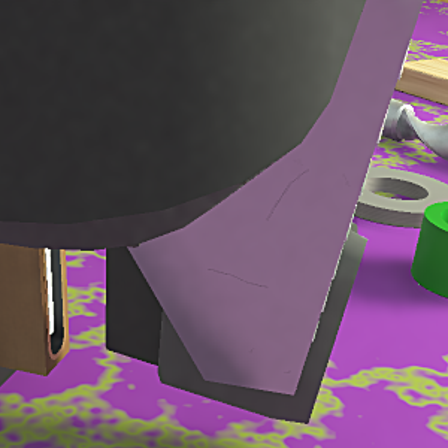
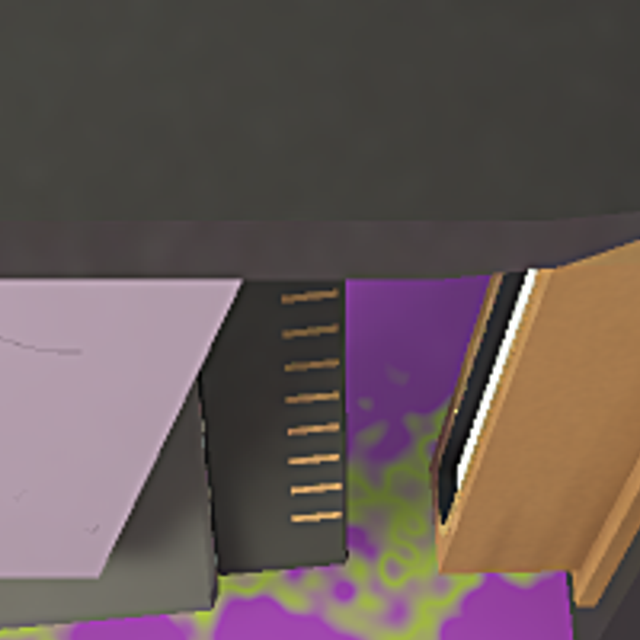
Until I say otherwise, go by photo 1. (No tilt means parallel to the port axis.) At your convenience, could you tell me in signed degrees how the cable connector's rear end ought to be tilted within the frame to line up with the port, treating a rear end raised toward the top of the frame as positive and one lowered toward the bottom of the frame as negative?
+6°

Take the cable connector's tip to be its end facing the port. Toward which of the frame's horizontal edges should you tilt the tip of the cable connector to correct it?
Toward the bottom edge

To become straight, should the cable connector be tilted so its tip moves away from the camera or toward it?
It should be tilted so its tip moves away from the camera.
